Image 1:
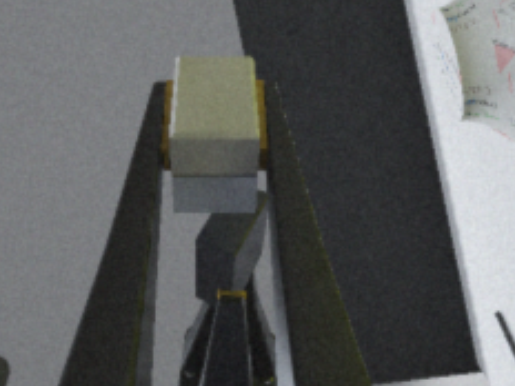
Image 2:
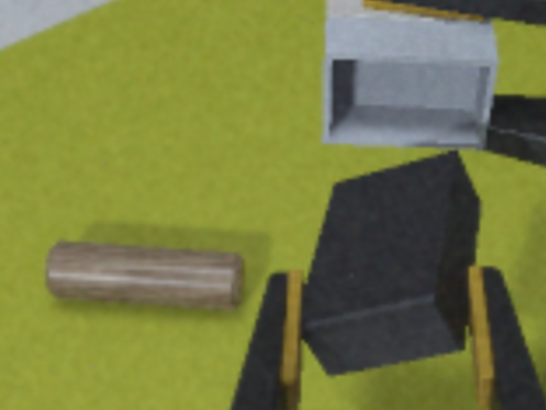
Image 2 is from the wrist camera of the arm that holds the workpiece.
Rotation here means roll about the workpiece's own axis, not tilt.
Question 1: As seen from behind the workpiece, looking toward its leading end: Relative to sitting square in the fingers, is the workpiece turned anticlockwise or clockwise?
Anticlockwise

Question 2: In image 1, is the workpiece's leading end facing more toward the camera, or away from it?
Toward

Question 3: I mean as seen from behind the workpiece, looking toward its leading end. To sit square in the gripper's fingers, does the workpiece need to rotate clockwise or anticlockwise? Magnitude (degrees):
23° clockwise

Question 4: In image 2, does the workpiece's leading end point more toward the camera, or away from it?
Away

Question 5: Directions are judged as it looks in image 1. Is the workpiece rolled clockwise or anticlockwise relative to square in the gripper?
Clockwise

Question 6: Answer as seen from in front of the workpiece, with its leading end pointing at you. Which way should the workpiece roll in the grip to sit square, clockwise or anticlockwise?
Anticlockwise
